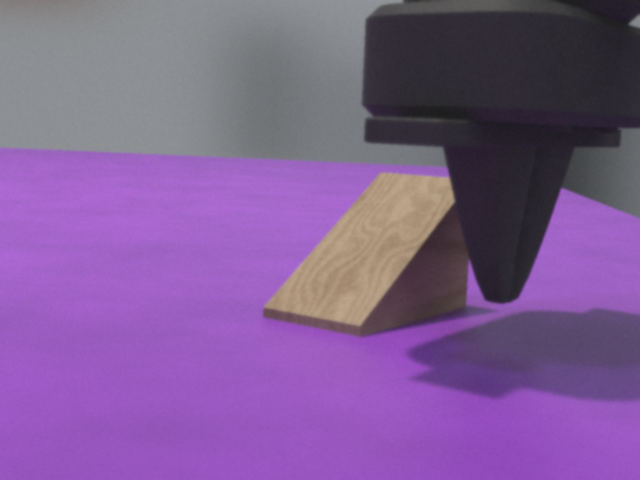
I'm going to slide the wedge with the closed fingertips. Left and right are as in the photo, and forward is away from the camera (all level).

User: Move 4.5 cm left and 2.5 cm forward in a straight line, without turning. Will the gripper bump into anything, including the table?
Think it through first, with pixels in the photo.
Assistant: Path of the gripper's tip: [501, 301] to [338, 279]
Height above the table: 1.0 cm to 1.0 cm
After 2.1 cm, a finger hits the wedge at [443, 215].
Answer: Yes.
